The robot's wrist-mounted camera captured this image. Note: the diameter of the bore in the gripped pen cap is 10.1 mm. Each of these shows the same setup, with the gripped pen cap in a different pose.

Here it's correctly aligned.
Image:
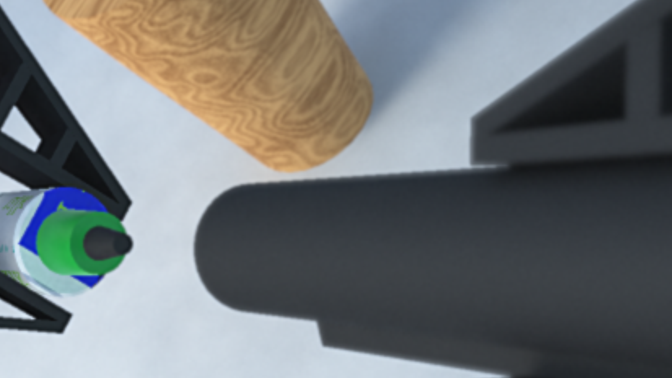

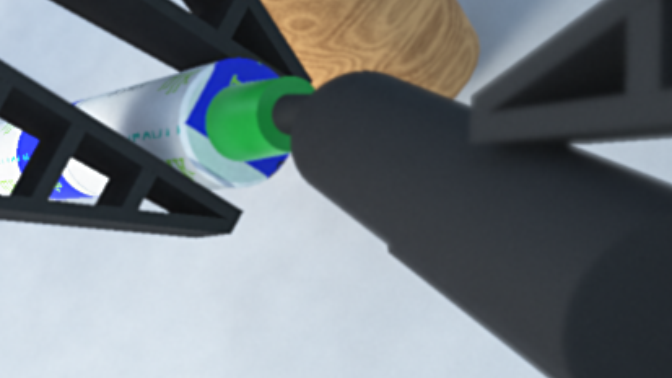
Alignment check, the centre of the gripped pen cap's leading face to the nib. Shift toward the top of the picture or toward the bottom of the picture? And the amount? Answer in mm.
Up, 3.3 mm

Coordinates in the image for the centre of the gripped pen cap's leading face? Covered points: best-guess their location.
(356, 135)

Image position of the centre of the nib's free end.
(328, 107)

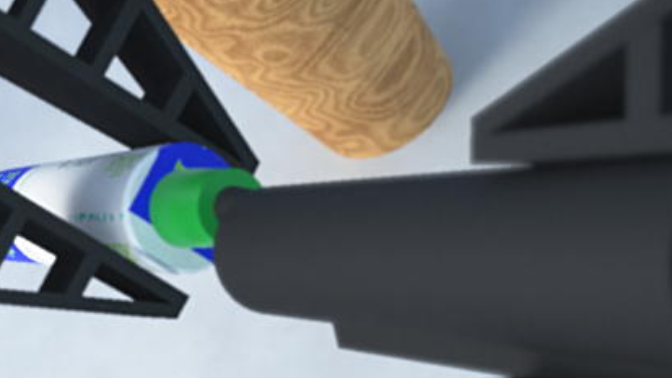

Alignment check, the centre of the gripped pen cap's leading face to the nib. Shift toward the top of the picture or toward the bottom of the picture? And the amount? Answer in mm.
Up, 4.7 mm

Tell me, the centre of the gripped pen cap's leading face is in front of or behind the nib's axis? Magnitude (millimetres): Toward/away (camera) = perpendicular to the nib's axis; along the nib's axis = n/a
Behind, 0.1 mm

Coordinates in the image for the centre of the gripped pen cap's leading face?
(271, 250)

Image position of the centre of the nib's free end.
(268, 205)

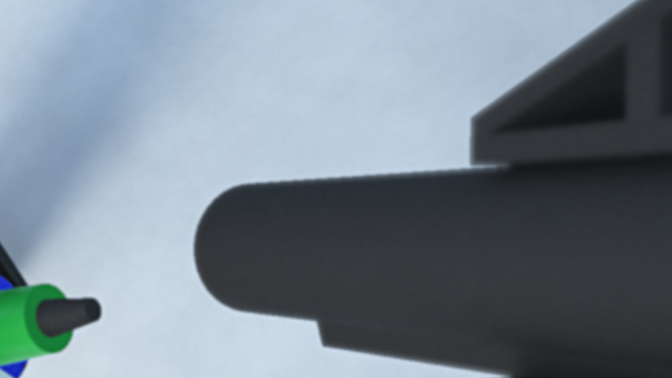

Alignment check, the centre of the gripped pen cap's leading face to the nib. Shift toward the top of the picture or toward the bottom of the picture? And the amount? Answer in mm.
Down, 3.2 mm

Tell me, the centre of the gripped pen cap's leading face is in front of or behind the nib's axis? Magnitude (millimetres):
Behind, 3.7 mm

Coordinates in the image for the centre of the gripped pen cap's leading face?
(250, 247)

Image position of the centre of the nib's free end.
(93, 309)

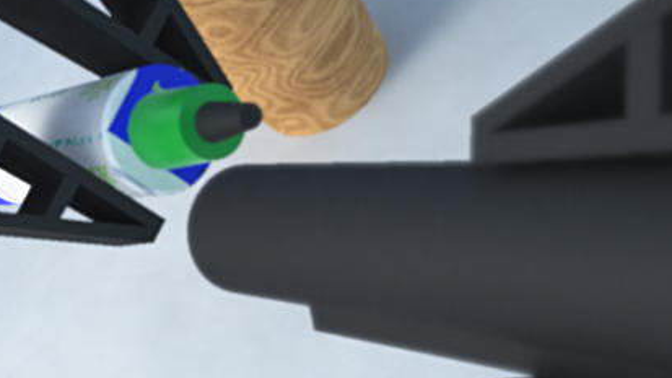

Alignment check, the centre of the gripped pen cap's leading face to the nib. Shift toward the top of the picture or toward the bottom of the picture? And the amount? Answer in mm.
Up, 11.9 mm

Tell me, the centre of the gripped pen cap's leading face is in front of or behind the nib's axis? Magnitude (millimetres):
In front, 3.1 mm

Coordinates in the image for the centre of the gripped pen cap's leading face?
(242, 228)

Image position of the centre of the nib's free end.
(250, 115)

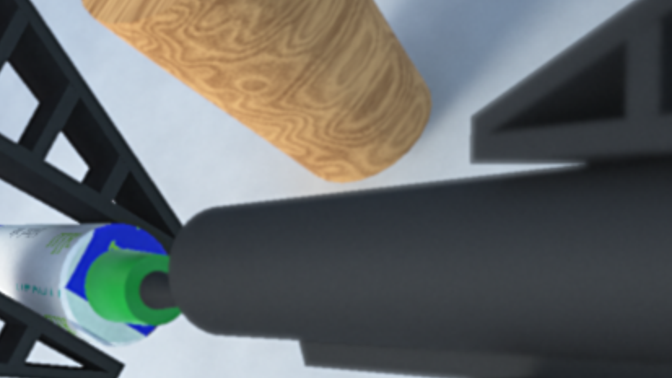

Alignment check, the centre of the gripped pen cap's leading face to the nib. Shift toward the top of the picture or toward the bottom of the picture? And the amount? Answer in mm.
Down, 2.8 mm

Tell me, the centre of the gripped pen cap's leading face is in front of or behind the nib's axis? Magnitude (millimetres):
In front, 2.2 mm

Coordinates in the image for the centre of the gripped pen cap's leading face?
(222, 271)

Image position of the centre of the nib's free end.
(186, 293)

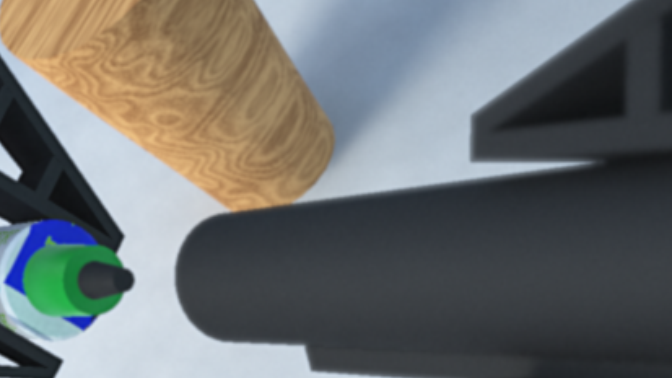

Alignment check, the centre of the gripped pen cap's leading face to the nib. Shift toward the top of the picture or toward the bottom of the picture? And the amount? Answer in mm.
Down, 0.2 mm

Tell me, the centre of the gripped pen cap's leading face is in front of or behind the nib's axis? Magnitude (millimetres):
Behind, 3.8 mm

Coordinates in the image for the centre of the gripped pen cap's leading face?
(229, 277)

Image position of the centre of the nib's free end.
(123, 280)

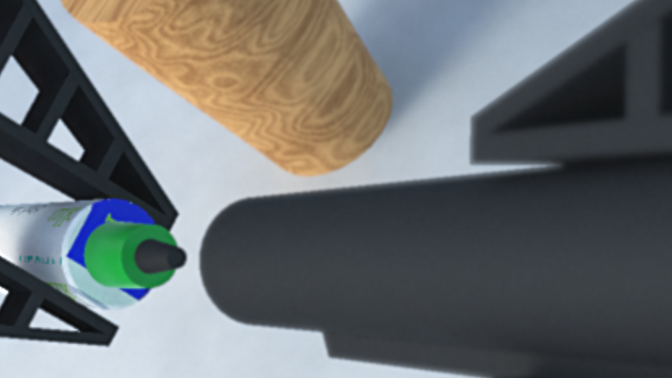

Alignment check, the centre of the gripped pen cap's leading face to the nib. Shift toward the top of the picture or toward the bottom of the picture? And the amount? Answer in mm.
Down, 0.1 mm

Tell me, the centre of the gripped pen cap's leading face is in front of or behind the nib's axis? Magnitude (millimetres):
In front, 5.4 mm

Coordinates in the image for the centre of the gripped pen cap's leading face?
(256, 261)

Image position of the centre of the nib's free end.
(177, 257)
